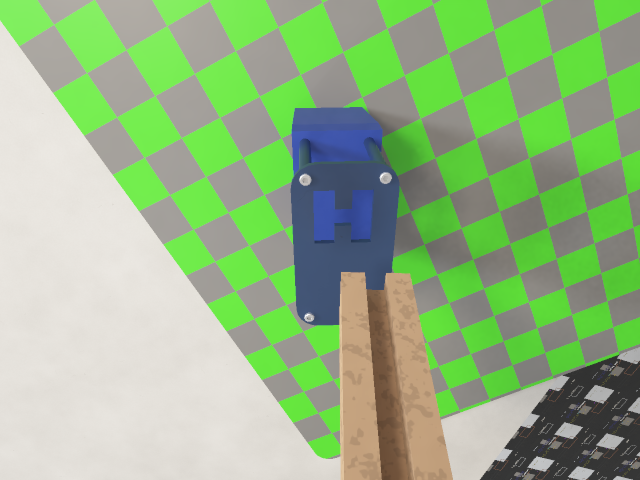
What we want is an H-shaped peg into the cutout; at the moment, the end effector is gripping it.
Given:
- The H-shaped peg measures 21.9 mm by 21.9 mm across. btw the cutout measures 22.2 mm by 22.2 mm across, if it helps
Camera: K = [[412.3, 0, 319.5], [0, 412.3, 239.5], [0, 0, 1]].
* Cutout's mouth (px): (343, 217)
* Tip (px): (372, 294)
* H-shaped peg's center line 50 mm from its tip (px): (387, 442)
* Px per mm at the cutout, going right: 2.7
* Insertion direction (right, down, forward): [-0.04, -0.50, 0.87]
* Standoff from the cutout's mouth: 28.2 mm
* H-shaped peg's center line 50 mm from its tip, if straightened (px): (404, 426)
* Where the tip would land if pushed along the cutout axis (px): (362, 250)
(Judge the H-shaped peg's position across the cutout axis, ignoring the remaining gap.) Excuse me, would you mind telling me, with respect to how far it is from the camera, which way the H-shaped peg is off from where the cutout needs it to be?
Too far from the camera
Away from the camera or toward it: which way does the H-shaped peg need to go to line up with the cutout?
toward
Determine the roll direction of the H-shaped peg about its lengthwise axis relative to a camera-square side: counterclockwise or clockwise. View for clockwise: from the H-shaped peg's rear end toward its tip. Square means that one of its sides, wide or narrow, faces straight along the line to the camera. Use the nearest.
Clockwise
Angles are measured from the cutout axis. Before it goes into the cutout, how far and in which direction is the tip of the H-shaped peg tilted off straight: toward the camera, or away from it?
7° toward the camera
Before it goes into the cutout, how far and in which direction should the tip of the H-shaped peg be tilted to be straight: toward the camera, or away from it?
7° away from the camera
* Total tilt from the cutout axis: 9°
